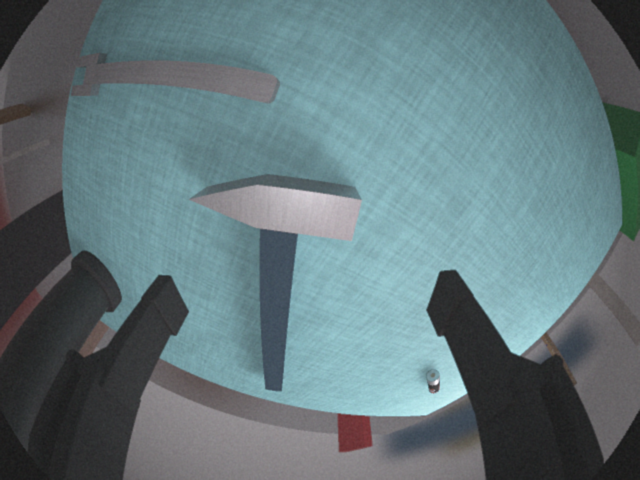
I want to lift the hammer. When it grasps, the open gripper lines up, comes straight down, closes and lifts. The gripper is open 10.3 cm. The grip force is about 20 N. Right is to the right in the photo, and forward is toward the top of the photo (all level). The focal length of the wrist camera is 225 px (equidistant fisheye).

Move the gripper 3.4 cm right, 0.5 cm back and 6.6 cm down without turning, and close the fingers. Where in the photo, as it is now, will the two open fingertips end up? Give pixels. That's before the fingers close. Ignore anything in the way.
(280, 232) and (434, 228)

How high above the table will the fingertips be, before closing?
1.5 cm

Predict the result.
A finger hits the hammer on the way in.

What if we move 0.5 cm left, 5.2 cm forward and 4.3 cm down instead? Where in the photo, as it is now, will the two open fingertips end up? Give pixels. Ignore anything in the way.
(191, 152) and (405, 139)

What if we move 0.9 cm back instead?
(188, 309) and (425, 307)

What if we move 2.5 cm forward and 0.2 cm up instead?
(158, 247) and (452, 239)

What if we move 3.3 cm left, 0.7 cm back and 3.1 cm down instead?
(165, 263) and (341, 262)
